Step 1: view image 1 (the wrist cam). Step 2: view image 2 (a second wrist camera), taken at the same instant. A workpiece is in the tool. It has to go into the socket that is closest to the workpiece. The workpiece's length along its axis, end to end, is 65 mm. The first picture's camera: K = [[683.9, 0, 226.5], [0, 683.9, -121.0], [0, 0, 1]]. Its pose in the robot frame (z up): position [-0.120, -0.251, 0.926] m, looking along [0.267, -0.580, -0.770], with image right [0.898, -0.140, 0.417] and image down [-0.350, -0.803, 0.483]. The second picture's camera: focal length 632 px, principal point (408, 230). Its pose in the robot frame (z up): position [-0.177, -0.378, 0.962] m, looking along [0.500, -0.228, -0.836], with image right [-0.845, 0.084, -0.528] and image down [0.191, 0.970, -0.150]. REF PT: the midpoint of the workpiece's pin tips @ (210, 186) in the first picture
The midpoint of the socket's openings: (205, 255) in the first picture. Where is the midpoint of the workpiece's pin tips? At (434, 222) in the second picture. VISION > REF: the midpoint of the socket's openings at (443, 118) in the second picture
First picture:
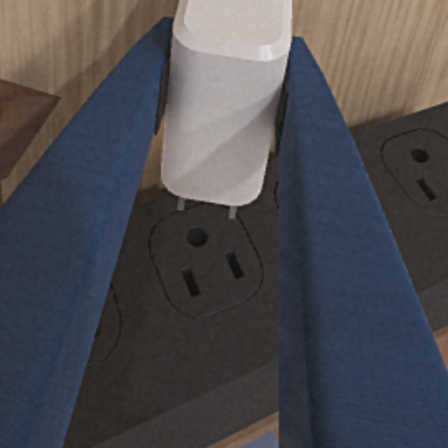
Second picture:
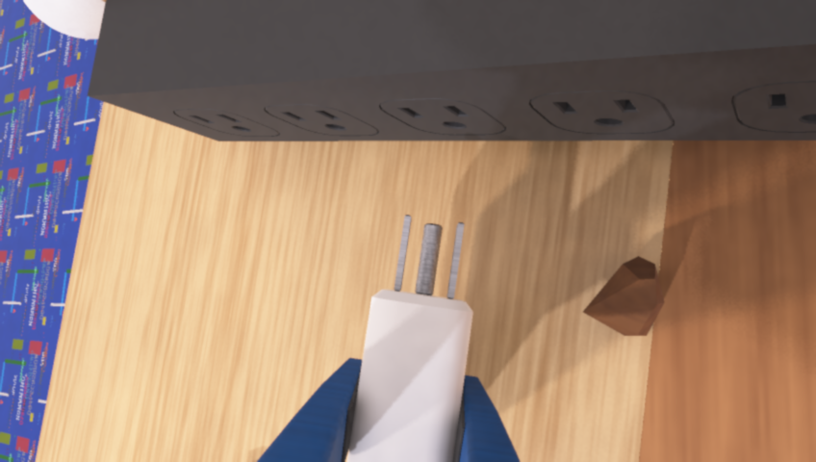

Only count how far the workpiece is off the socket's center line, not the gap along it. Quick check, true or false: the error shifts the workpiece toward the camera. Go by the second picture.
False
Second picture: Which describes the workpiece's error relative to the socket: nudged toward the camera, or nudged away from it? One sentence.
It's nudged away from the camera.
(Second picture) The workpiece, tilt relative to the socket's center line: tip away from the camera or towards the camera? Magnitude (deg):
0°
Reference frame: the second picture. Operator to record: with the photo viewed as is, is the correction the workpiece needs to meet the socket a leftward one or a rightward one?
Leftward
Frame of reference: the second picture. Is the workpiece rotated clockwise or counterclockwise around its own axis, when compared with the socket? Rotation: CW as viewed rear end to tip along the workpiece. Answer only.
Clockwise
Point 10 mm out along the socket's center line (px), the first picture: (208, 232)
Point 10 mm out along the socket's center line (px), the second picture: (437, 157)
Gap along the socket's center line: 25.8 mm
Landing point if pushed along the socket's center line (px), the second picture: (448, 121)
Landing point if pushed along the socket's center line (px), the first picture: (201, 247)
